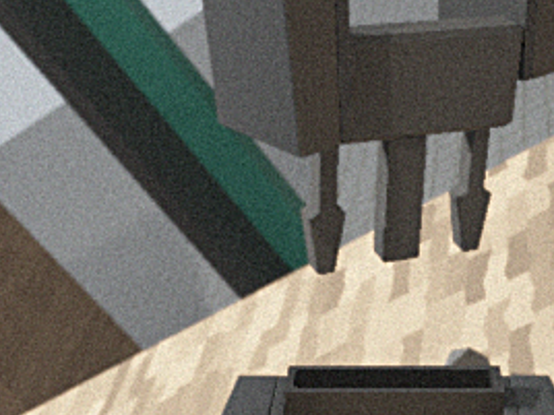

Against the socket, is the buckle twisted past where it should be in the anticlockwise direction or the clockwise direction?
anticlockwise

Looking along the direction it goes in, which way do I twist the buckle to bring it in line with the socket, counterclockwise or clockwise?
Twist it 22.9° clockwise.

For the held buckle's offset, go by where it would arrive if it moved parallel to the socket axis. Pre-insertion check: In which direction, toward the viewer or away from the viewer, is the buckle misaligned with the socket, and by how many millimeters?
Away from the viewer, 9.1 mm

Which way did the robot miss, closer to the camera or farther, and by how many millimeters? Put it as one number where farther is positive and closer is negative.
+9.1 mm

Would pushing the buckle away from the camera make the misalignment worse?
Yes

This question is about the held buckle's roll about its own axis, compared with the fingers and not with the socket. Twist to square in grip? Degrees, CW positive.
-19.3°

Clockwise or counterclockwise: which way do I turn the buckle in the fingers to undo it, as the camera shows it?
counterclockwise

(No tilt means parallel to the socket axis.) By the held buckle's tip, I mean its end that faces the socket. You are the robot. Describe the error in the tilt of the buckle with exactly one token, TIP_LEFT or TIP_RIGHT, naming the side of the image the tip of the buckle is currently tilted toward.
TIP_LEFT

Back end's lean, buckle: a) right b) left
a
